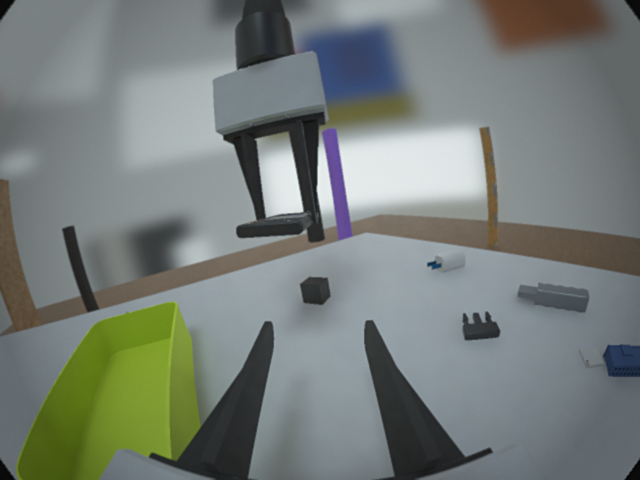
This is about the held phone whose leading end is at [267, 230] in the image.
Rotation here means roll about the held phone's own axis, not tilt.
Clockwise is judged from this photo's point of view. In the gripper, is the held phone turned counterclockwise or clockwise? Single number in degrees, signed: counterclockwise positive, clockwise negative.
-5
